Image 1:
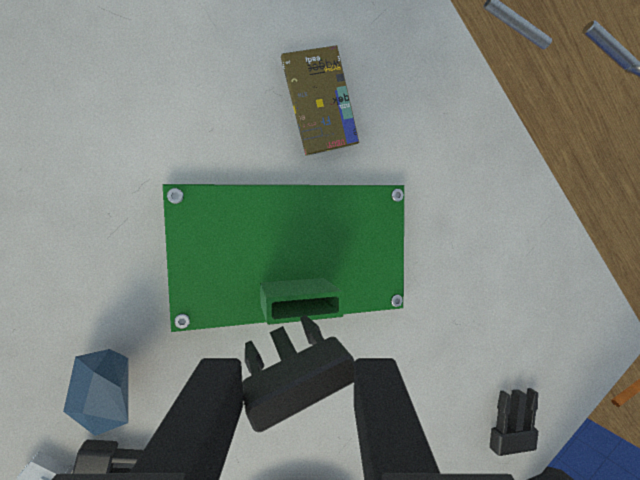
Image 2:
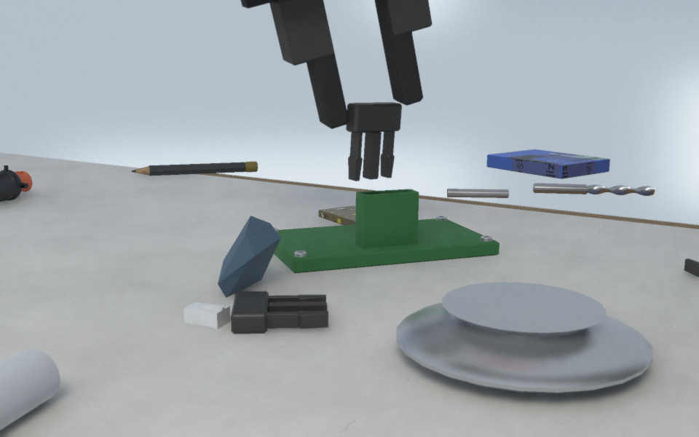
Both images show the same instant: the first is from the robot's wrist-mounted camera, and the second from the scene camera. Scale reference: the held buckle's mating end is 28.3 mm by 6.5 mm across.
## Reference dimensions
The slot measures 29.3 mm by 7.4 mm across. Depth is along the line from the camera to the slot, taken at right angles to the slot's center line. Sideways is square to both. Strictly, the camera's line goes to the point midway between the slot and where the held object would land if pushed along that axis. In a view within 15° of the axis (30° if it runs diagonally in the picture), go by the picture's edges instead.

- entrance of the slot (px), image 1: (306, 307)
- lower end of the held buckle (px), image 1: (278, 335)
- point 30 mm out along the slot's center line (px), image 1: (326, 332)
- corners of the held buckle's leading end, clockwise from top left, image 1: (244, 343), (306, 314), (311, 328), (250, 357)
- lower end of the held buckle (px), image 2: (370, 178)
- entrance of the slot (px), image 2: (387, 192)
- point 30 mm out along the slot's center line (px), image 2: (388, 137)
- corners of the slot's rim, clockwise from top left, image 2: (360, 192), (409, 189), (414, 191), (365, 194)
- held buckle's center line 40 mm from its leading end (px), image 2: (375, 103)
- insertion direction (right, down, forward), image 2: [-0.01, 0.98, 0.21]
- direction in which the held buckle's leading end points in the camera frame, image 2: [-0.06, 0.97, 0.23]
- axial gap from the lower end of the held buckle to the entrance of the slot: 9.4 mm
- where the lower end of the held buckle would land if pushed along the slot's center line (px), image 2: (370, 195)
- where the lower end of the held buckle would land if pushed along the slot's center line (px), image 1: (275, 327)
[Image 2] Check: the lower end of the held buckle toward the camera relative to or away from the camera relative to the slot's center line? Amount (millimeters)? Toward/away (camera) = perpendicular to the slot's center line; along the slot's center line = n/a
toward, 11.6 mm
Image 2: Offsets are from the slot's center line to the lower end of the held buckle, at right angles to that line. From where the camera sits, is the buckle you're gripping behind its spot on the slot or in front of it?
In front
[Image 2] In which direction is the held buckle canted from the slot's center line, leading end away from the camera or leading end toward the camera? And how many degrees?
away, 1°
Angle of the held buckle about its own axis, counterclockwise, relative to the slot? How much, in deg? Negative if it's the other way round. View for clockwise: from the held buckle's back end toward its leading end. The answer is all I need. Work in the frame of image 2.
19
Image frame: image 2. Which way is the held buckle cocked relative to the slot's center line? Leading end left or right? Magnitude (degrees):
left, 3°
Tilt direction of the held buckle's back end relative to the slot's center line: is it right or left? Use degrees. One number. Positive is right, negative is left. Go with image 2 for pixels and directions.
3
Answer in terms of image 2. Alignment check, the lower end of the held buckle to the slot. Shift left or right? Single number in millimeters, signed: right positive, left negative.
9.5
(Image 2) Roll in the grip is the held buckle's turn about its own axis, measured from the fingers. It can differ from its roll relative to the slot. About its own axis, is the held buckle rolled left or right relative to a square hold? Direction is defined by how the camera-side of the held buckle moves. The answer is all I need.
right
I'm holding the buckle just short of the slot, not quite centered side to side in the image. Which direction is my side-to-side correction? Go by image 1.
Rightward.
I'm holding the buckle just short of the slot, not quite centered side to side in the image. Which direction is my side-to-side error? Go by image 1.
Leftward.
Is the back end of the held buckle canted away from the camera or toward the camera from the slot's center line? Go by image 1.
away
